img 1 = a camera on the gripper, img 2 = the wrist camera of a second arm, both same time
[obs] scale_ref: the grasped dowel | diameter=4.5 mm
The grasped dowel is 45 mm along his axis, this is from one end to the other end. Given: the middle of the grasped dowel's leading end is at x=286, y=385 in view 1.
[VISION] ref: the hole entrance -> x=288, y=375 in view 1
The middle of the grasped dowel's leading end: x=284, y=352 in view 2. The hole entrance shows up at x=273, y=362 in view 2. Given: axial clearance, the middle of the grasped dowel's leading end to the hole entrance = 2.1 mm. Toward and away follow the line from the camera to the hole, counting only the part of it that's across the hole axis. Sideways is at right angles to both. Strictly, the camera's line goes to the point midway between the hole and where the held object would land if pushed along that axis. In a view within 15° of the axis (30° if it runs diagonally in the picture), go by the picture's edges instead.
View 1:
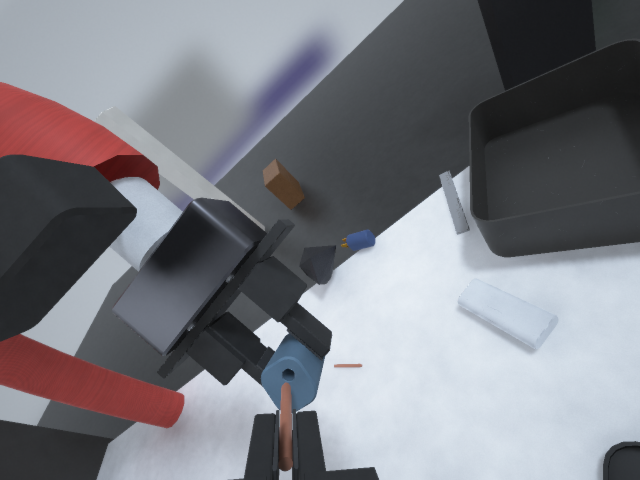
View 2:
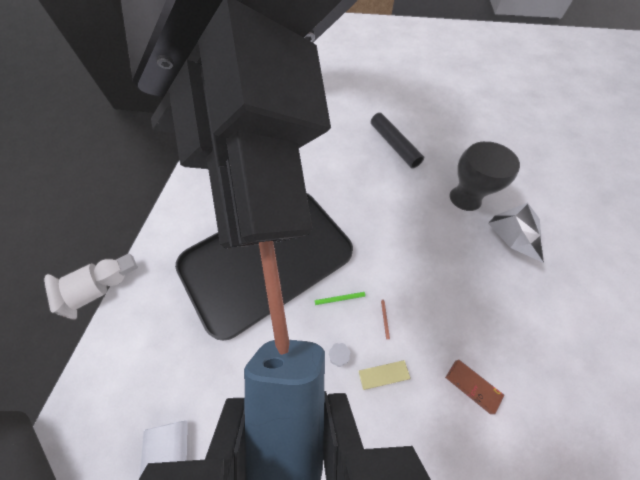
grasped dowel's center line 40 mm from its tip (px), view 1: x=285, y=450
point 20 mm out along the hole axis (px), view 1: x=277, y=401
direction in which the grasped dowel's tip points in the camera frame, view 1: [-0.11, -0.03, 0.99]
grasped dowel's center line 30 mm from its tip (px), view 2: x=268, y=257
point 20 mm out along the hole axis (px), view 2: x=273, y=298
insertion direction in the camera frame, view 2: [-0.01, 0.99, 0.11]
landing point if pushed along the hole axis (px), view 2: x=283, y=359
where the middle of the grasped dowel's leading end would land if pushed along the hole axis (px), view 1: x=287, y=382
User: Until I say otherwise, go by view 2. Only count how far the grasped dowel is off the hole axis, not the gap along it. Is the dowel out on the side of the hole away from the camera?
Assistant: Yes
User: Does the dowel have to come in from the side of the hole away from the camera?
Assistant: Yes
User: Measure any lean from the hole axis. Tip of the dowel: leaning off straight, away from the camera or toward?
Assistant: Toward
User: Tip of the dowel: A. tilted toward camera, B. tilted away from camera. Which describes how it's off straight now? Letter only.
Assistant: A
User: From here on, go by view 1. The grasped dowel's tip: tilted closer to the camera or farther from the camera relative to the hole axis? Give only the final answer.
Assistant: farther
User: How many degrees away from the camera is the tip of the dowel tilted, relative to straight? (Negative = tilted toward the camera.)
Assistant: 7°
